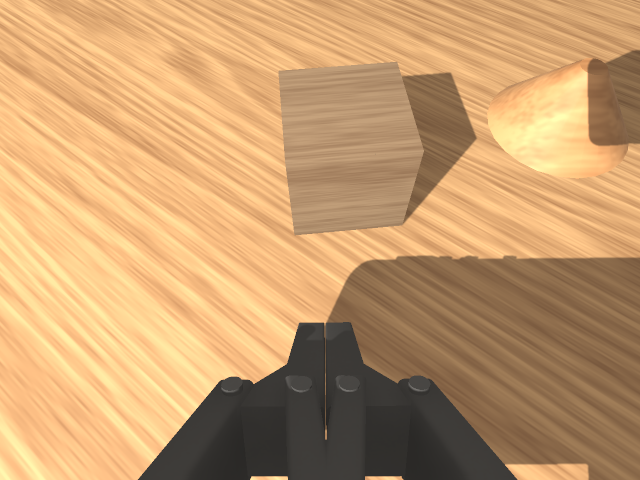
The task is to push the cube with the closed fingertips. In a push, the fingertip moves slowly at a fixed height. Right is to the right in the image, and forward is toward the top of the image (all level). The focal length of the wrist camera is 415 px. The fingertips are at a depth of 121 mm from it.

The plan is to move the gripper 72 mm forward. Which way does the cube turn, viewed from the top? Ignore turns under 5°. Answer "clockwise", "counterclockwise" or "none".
clockwise
